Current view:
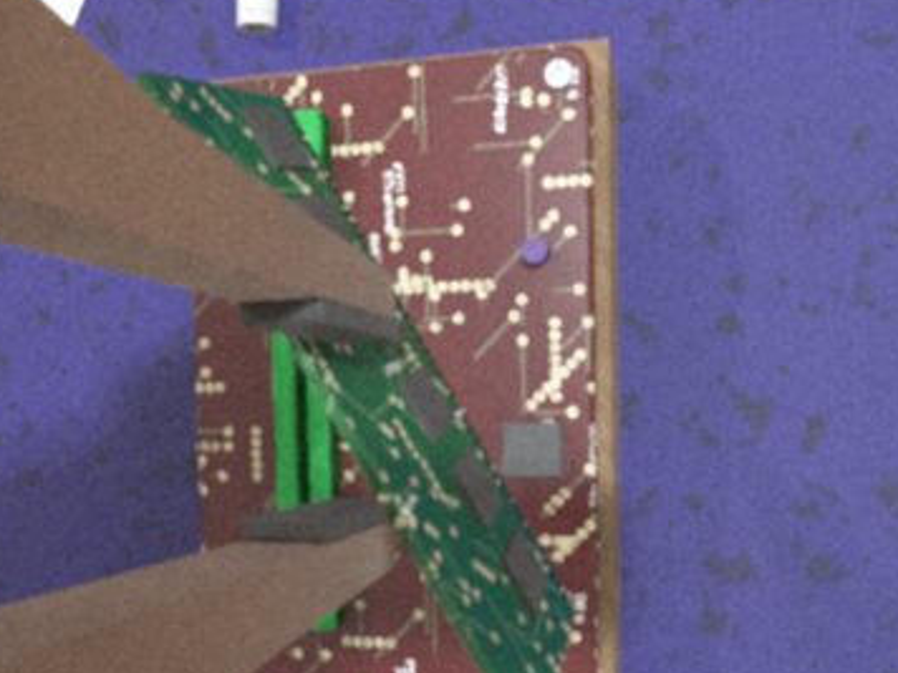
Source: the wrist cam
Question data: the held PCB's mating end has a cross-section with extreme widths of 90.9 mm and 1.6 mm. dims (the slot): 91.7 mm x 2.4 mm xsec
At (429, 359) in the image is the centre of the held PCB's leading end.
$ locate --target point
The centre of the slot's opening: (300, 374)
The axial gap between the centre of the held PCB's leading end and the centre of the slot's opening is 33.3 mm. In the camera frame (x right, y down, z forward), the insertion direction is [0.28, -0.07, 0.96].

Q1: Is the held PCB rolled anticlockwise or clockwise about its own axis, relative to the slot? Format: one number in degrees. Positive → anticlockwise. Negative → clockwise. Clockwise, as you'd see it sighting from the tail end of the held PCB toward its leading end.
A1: 27
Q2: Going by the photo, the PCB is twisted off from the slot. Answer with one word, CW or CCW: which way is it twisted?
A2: CCW
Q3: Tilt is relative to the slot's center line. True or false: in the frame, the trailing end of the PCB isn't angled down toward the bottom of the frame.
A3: False
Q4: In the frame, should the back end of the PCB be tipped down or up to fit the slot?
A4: up
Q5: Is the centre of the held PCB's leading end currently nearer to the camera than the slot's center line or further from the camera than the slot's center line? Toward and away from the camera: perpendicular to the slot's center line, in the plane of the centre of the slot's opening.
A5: nearer
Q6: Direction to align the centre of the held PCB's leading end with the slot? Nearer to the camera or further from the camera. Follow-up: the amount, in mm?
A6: 33.8 mm further
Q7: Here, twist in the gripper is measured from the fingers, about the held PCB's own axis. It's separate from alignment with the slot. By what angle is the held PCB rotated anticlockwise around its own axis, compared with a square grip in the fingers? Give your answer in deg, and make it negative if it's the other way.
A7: 27
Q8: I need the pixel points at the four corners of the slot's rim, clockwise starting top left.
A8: (286, 143), (298, 142), (312, 600), (301, 599)
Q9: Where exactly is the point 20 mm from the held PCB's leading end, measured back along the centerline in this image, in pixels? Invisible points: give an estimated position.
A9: (398, 382)
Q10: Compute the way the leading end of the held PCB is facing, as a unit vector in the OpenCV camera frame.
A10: [0.26, -0.23, 0.94]
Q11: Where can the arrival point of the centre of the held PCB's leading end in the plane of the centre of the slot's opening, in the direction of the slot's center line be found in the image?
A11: (470, 359)
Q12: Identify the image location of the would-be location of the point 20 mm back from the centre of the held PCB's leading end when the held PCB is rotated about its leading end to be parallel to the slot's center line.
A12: (395, 359)
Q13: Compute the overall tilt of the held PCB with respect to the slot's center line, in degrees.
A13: 9
